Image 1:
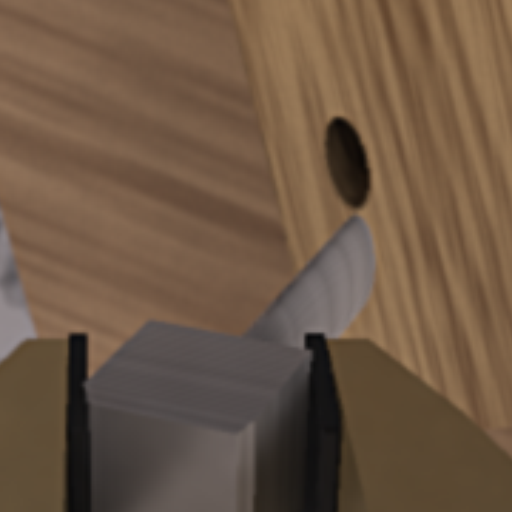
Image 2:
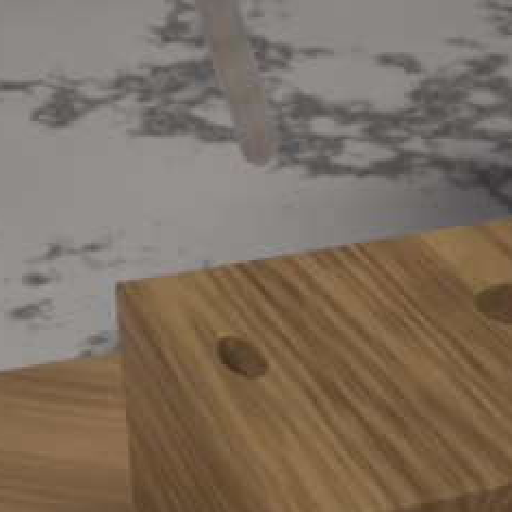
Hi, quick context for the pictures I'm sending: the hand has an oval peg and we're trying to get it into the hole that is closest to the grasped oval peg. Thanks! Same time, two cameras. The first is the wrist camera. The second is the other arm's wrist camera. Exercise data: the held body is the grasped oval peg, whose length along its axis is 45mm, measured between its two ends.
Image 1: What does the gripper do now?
Tilt the oval peg's back end 14 deg right and 4 deg to the near side, pivoting on its leading end. Roll it 14 deg counterclockwise, as seen from its back end. Move the oval peg 2.7 mm left and 0.8 mm to the near side. Then push it straight in.
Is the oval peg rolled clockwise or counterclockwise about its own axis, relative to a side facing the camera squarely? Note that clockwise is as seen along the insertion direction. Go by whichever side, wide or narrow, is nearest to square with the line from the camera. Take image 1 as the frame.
Counterclockwise
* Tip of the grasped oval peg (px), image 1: (355, 263)
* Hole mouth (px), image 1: (347, 163)
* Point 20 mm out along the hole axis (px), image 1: (332, 233)
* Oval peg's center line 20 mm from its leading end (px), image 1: (280, 350)
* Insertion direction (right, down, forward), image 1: [0.18, -0.32, 0.93]
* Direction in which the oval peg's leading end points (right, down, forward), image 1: [0.42, -0.33, 0.85]
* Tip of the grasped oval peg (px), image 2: (259, 145)
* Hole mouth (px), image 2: (240, 355)
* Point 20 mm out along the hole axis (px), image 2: (234, 181)
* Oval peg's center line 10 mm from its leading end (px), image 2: (231, 50)
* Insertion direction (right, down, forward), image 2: [-0.01, 0.81, 0.58]
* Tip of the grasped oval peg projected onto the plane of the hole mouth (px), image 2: (265, 359)
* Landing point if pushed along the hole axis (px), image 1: (371, 175)
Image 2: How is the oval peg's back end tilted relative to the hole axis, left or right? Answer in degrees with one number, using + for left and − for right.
14
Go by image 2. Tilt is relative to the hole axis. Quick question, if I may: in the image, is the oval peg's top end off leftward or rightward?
It is off 14° leftward.
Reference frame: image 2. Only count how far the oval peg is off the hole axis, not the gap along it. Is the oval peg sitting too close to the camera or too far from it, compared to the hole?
Too close
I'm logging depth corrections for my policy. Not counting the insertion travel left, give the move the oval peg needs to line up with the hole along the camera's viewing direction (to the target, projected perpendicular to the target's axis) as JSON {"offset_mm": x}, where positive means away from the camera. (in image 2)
{"offset_mm": 1.0}
